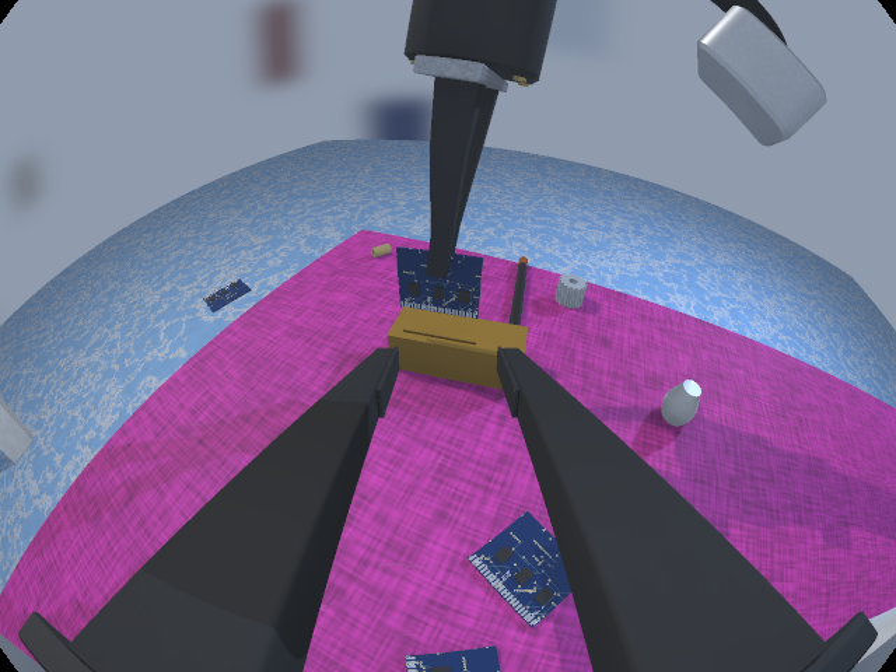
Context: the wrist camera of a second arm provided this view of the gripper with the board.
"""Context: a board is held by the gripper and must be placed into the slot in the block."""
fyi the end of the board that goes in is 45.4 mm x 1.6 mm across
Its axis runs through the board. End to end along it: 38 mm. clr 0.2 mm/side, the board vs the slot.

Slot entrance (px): x=438, y=336
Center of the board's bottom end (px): x=438, y=311
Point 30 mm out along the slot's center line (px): x=438, y=295
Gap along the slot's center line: 18.9 mm
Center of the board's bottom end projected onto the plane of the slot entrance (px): x=438, y=336
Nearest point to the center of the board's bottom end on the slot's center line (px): x=438, y=311
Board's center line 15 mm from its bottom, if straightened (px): x=438, y=289
